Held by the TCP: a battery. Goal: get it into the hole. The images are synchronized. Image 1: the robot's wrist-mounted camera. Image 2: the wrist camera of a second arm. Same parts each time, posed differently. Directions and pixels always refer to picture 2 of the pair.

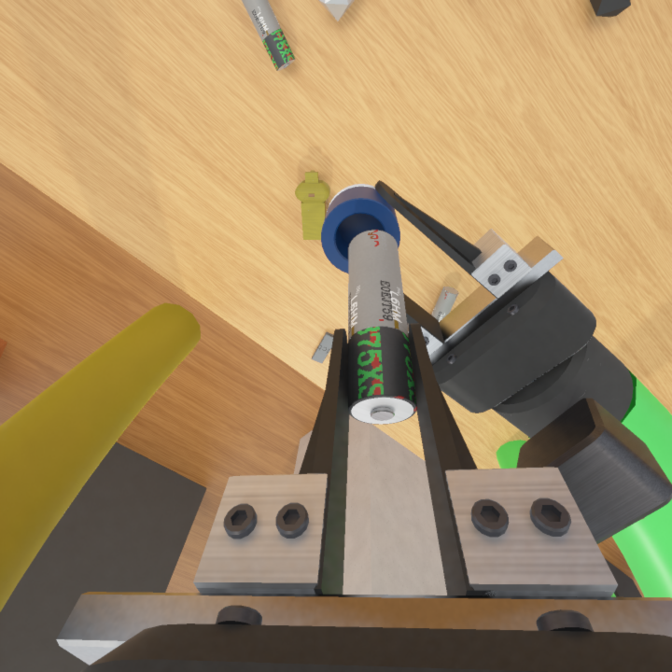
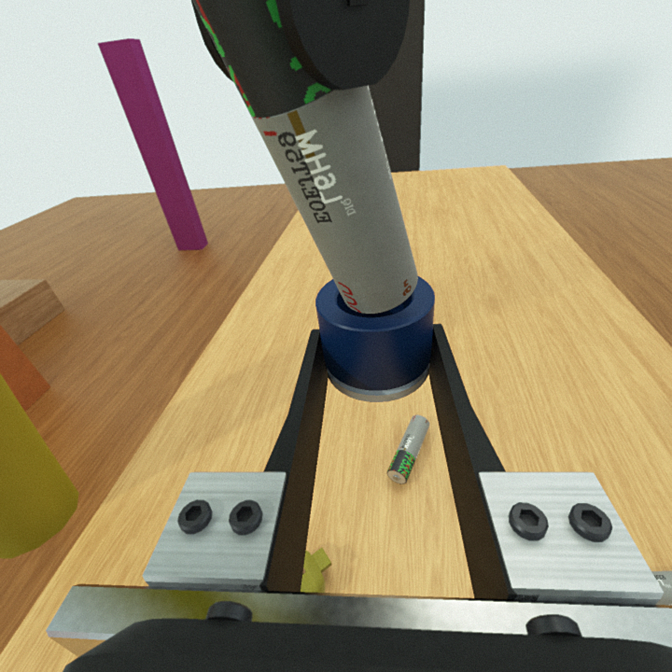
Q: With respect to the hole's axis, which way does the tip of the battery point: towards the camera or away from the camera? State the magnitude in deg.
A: Away, 13 degrees
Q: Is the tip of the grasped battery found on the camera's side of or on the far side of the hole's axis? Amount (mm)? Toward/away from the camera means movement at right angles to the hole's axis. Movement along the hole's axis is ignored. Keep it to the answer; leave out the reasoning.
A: Camera's side, 4.9 mm
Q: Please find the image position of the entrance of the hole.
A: x=373, y=294
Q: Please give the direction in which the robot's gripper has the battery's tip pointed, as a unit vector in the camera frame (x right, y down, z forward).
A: [0.35, 0.60, 0.72]
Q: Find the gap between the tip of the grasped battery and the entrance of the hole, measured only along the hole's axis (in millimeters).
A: 5.6 mm

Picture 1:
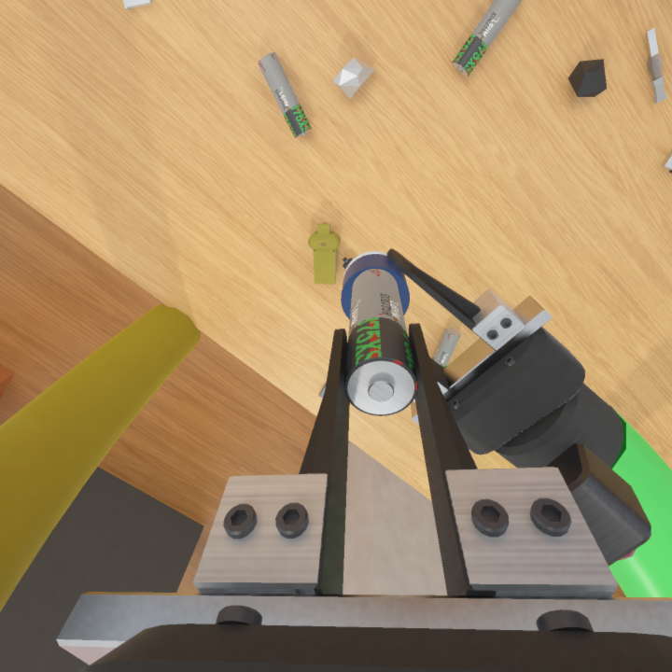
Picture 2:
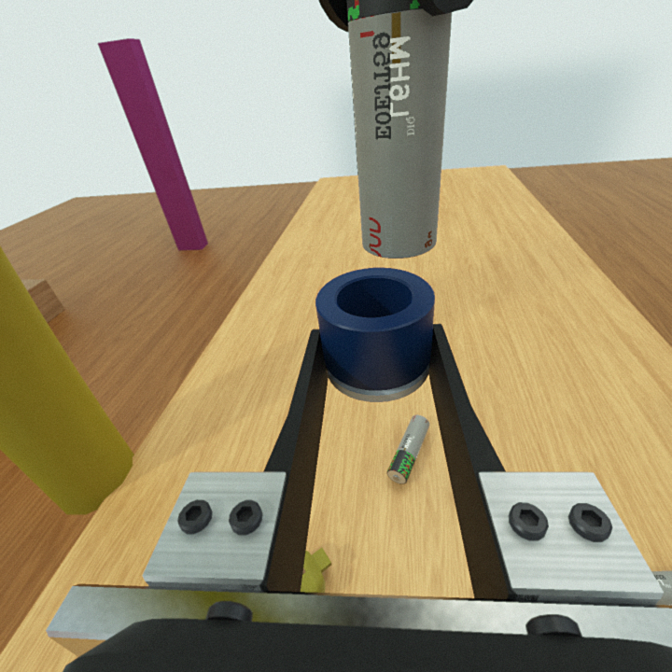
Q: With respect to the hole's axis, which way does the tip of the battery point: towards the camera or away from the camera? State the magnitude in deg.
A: 0 degrees
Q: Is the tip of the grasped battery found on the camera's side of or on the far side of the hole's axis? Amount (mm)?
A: Far side, 6.5 mm
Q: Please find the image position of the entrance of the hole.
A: x=373, y=294
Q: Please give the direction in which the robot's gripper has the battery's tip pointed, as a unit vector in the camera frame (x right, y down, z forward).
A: [0.10, 0.79, 0.60]
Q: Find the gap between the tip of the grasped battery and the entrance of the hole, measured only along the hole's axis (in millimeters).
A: 10.8 mm

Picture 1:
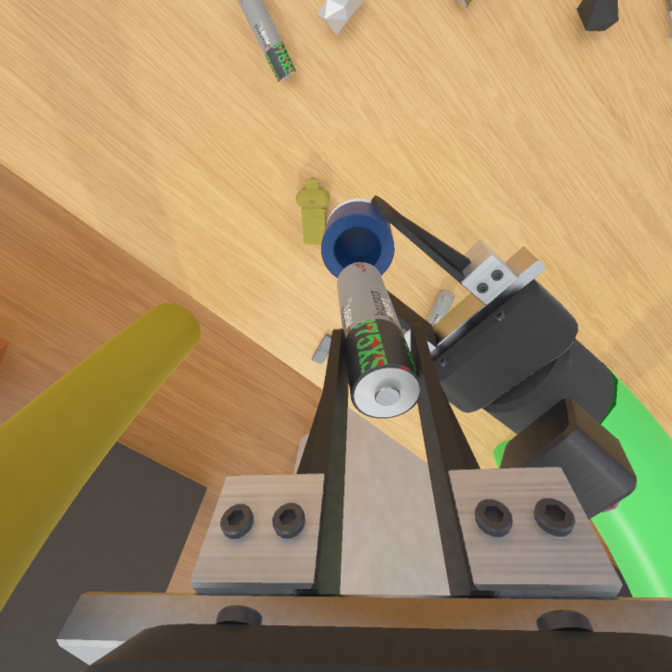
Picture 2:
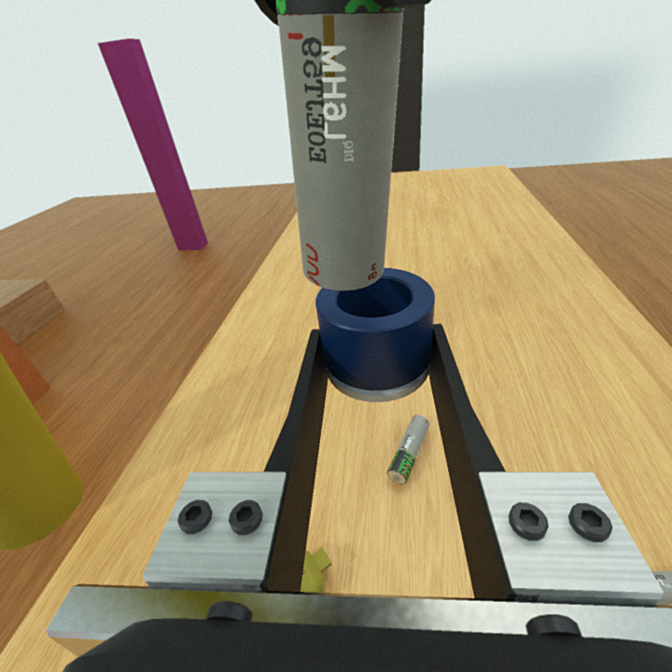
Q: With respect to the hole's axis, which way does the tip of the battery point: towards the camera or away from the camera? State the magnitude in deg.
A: Away, 5 degrees
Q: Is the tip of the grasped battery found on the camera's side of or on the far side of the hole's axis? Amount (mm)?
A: Camera's side, 6.2 mm
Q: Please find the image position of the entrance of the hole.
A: x=373, y=294
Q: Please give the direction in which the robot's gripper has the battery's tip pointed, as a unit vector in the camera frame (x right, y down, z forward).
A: [0.02, 0.74, 0.67]
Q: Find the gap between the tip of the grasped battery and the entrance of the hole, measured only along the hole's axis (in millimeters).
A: 11.4 mm

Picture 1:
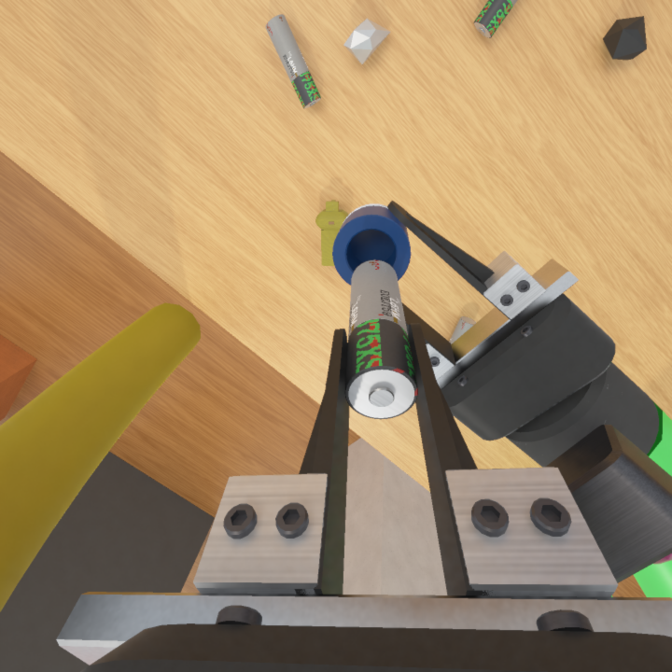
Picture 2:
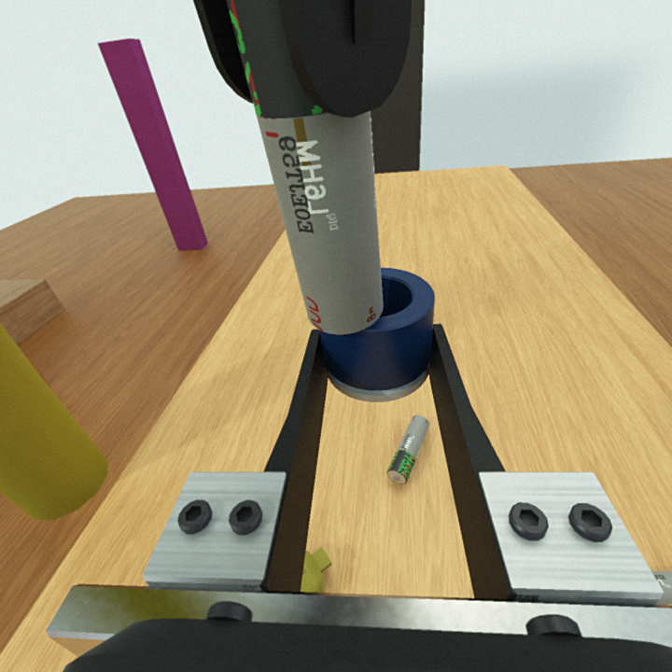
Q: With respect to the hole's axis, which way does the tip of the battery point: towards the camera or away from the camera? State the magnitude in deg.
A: Away, 6 degrees
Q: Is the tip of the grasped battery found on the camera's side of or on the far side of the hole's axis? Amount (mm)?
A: Camera's side, 7.3 mm
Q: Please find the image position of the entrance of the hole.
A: x=373, y=294
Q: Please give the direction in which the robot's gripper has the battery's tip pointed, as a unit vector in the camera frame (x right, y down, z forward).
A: [0.13, 0.72, 0.68]
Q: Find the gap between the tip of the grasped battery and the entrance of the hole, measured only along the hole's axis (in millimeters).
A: 1.1 mm

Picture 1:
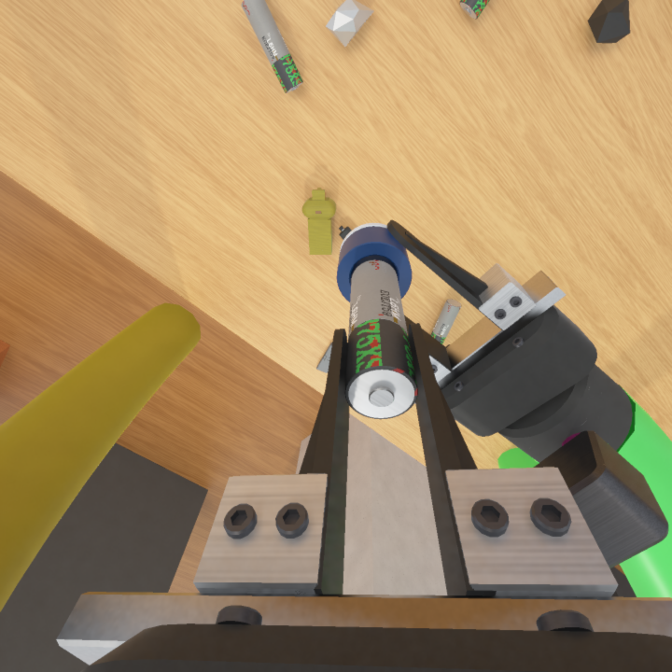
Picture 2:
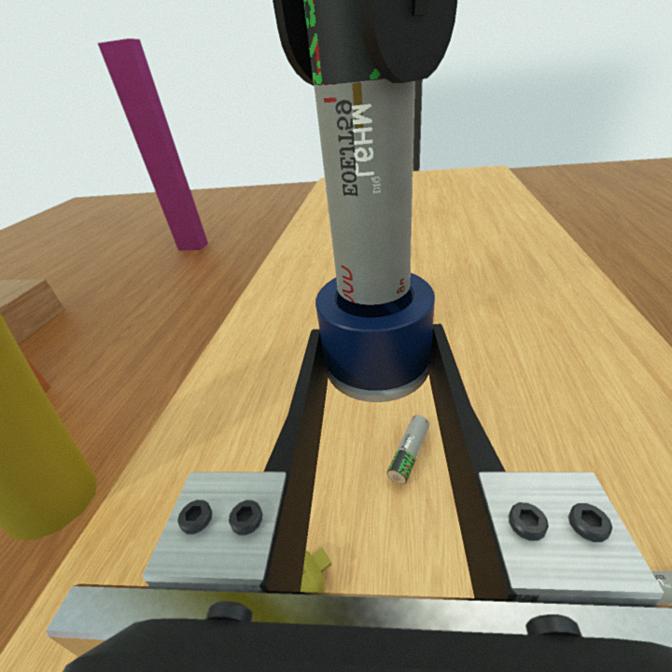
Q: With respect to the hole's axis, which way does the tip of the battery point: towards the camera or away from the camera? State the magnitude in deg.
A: 0 degrees
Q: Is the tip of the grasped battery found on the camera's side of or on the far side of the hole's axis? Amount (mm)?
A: 0.0 mm
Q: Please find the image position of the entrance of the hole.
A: x=373, y=294
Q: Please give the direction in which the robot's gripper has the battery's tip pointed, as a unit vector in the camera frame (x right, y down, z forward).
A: [0.10, 0.79, 0.60]
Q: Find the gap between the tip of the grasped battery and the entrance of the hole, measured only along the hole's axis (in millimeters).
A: 2.6 mm

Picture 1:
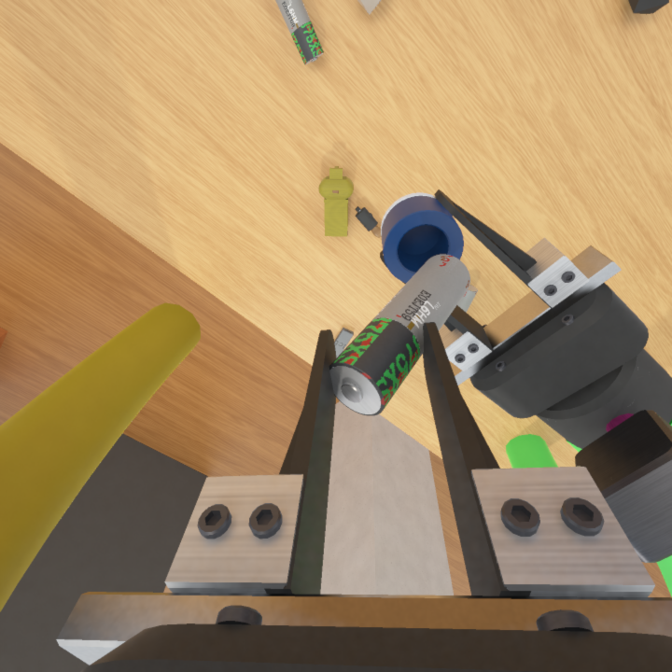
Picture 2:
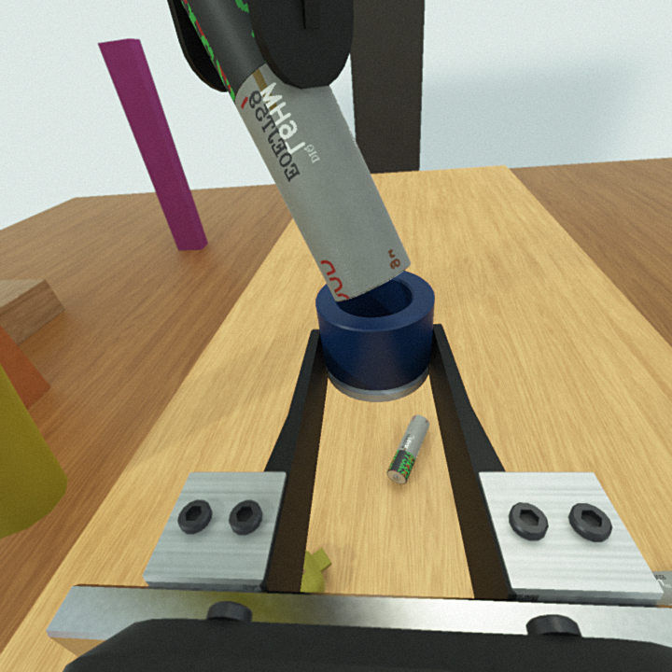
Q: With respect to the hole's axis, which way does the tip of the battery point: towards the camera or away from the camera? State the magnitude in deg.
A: Towards, 22 degrees
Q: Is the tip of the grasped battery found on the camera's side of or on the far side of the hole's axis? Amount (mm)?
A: Camera's side, 10.2 mm
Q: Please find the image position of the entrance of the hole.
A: x=373, y=294
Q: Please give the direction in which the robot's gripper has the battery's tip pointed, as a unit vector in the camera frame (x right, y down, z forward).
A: [0.45, 0.87, 0.20]
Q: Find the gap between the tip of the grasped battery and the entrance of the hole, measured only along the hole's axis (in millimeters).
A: 9.3 mm
